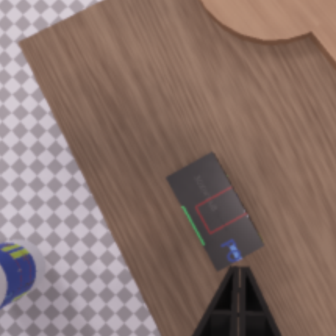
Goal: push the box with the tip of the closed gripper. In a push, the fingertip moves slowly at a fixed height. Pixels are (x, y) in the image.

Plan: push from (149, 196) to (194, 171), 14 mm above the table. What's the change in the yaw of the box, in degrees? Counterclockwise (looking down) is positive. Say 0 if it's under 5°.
-26

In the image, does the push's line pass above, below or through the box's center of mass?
Above it

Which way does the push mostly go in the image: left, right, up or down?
right
